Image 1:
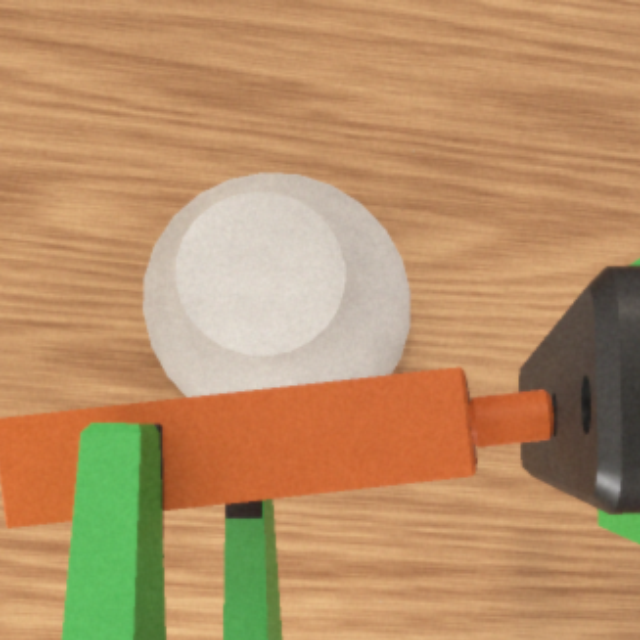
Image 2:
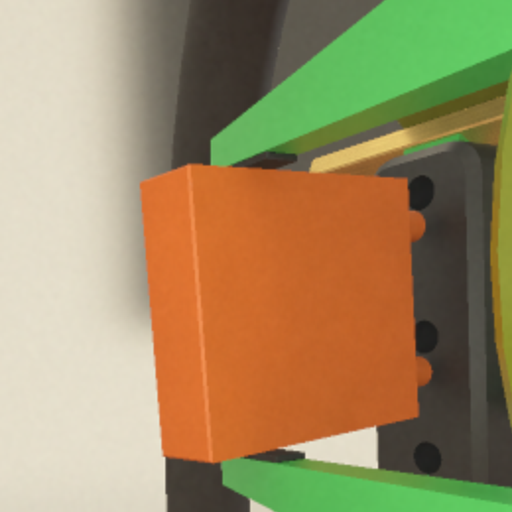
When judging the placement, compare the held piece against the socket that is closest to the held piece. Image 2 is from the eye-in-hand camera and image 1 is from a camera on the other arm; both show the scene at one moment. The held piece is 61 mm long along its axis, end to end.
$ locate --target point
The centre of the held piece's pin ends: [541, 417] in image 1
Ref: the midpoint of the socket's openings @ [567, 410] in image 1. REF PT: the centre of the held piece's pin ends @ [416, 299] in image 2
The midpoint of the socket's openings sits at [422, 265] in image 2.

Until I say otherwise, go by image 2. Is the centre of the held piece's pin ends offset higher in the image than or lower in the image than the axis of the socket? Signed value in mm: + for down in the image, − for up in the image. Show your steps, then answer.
Tip at [416, 299], socket at [422, 265]
Gap along the axis ≈ 2.7 mm
Pushed straight in, it lands at [425, 299]
Its miss has a component of 33.9 px down in the image
Scale that way ≈ 5.14 px/mm
Offset = 33.9 / 5.14 = 6.6 mm
=> 6.6
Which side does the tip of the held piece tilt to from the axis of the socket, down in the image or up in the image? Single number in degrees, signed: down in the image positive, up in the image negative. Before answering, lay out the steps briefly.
Tip at [416, 299]
50 mm back along its center line: [228, 315]
If it were straight, that would be at [211, 308]
The difference has a component of 6.2 px down in the image
At about 6.25 px/mm, that's 6.2 / 6.25 = 1.0 mm
Its back end leans asin(1.0 / 50) = 1° that way, so its tip points up in the image
=> -1
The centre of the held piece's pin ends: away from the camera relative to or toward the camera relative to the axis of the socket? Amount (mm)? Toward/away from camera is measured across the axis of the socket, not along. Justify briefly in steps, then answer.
Image 2: tip at [416, 299], socket at [422, 265]
Image 1: tip at [541, 417], socket at [567, 410]
Let g be the gap along the axis, d the offset away from image 2's camera, and s the offset downward in image 2
s ≈ 6.6 mm
In image 2 it looks 0.6 mm out along the axis: 0.62 g + 0.78 d - 0.03 s = 0.6
In image 1 it looks 3.6 mm out along the axis: 0.99 g - 0.01 d + 0.14 s = 3.6
Solving: g = 2.7 mm, d = -1.1 mm
=> toward, 1.1 mm
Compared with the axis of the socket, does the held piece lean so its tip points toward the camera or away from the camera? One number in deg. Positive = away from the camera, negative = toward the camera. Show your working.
If it were straight, the held piece would be seen about 39° from end-on
It's seen about 34° from end-on
Its back end leans 39 - 34 = 5° toward the camera, so its tip points away from the camera
=> 5
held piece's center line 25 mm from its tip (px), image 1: [360, 437]
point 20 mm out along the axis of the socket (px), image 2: [349, 266]
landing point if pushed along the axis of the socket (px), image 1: [561, 417]
